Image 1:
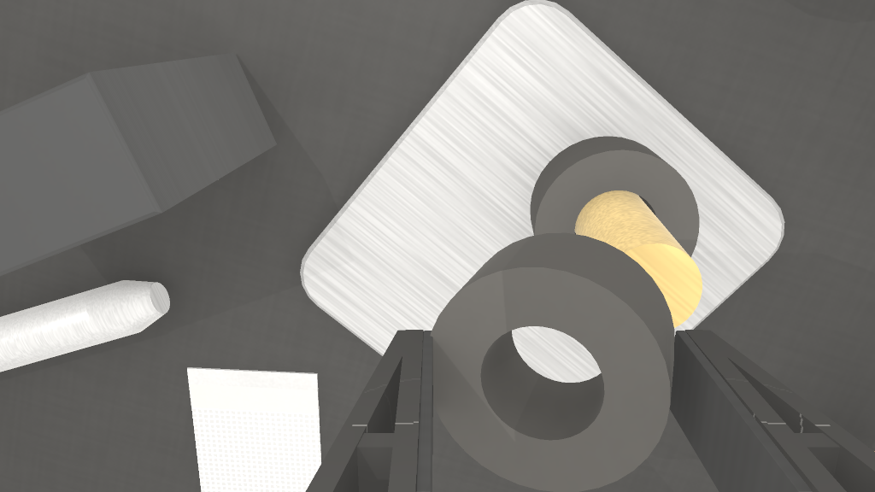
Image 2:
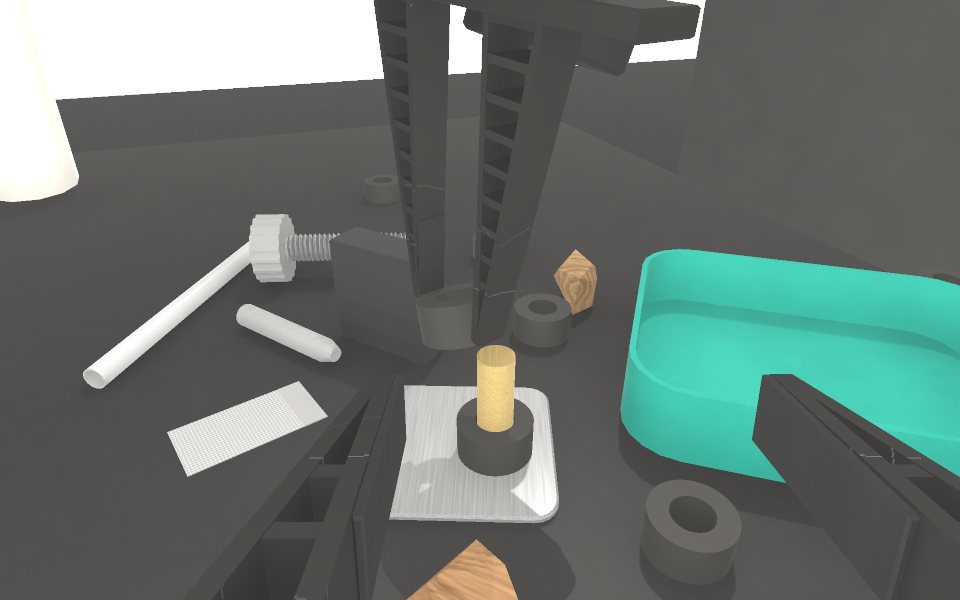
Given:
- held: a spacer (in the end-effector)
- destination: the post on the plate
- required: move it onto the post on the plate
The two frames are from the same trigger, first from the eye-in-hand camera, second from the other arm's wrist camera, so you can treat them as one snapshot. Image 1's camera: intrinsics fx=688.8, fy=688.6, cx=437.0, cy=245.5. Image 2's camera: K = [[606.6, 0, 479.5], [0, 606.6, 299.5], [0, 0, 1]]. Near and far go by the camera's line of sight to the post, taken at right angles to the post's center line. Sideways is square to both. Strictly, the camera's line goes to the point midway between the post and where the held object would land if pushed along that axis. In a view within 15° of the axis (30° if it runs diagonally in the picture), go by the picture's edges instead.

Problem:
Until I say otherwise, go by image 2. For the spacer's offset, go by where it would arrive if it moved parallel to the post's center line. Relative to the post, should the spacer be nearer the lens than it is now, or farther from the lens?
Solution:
Nearer
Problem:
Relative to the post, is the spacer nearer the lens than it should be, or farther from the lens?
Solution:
Farther
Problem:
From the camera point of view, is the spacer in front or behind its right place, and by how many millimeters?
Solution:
Behind, 6.4 mm
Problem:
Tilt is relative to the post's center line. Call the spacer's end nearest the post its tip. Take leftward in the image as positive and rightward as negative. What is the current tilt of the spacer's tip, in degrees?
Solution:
-9°
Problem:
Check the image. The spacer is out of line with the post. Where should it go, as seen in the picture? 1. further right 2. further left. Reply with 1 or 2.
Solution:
1
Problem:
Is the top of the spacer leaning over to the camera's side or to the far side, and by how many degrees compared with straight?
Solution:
To the far side, 13 degrees.
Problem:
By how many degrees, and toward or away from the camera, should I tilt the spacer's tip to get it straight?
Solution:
13 degrees, away from the camera.
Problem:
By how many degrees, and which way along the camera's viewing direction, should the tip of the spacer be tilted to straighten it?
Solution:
13° away from the camera
